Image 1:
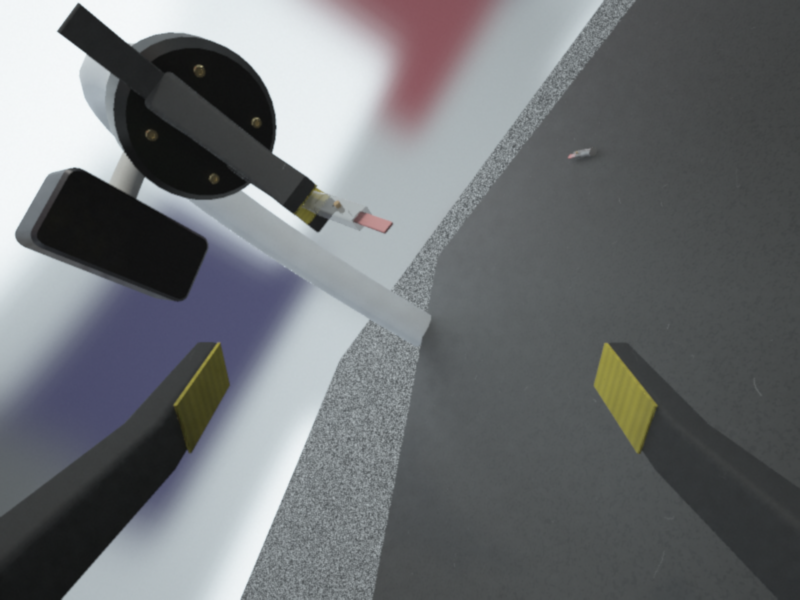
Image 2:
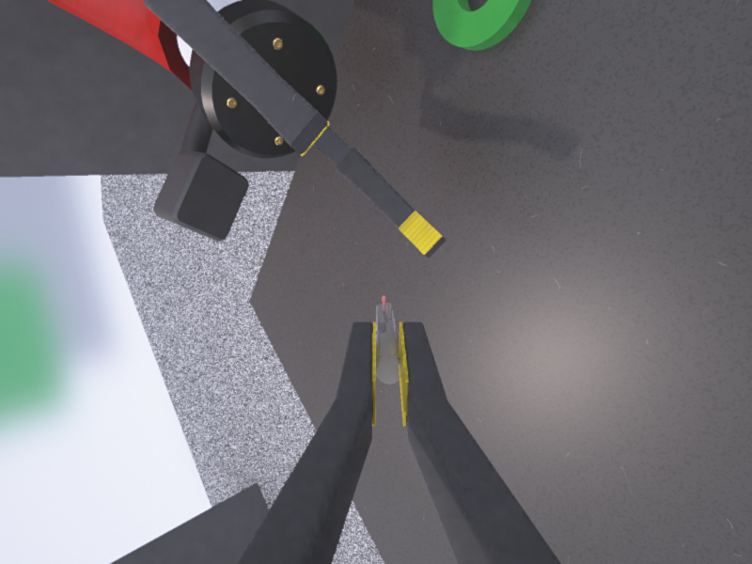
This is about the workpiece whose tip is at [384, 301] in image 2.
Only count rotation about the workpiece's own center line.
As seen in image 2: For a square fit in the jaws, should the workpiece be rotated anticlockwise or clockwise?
clockwise

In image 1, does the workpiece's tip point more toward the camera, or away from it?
toward

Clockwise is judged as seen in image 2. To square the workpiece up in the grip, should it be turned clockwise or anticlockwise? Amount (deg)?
clockwise, 12°

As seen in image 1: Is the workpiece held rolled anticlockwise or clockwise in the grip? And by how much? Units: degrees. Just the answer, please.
clockwise, 12°
